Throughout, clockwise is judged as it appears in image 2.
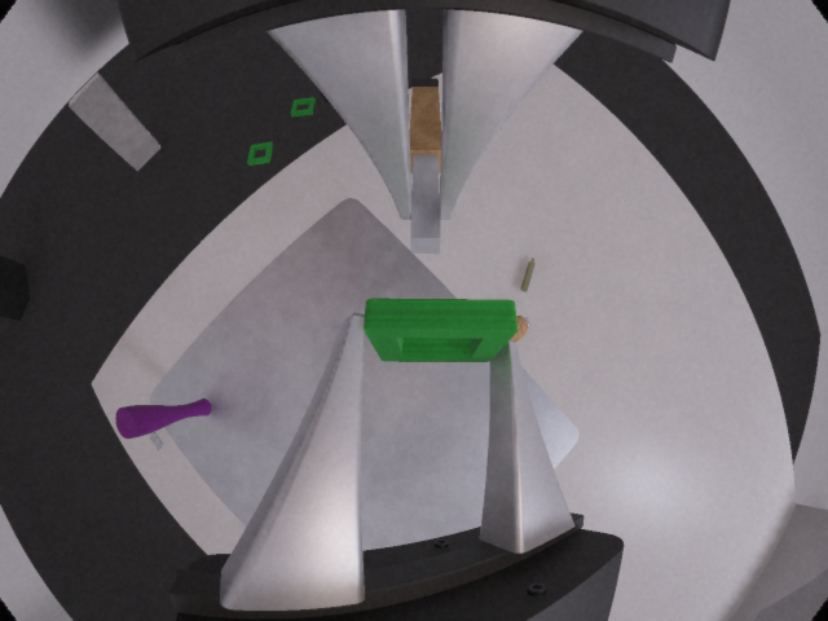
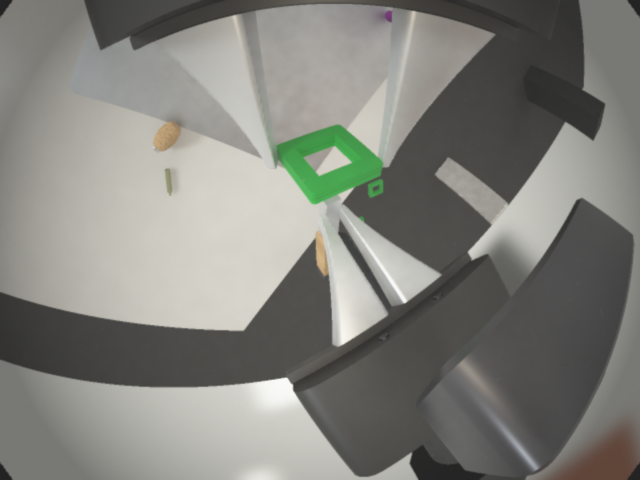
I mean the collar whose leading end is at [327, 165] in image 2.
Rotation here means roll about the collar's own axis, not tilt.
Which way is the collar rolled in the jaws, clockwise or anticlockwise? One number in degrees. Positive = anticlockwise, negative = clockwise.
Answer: +31
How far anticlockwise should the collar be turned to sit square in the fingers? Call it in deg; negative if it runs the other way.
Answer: -31
